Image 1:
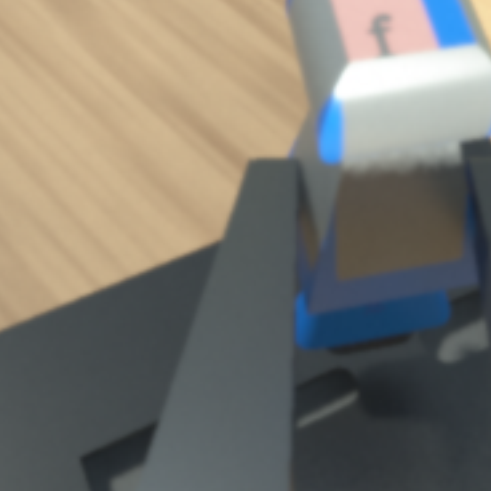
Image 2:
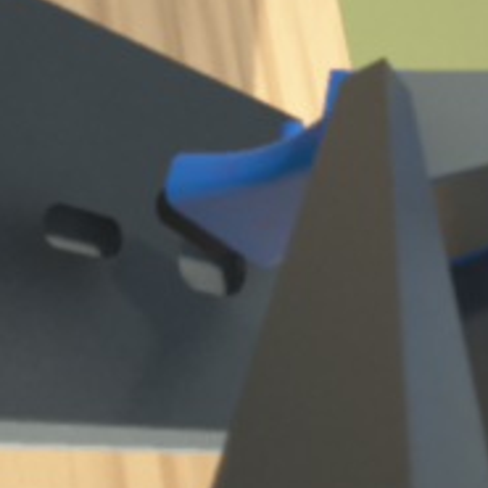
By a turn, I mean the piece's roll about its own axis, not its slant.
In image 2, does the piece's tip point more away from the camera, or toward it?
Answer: Away
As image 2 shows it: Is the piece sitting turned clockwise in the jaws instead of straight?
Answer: No
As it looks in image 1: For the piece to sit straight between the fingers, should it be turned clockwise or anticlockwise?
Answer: Clockwise
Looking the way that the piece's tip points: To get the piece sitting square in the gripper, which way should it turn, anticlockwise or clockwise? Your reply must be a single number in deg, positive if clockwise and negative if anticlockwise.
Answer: 11
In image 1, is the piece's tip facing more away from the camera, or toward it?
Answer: Away
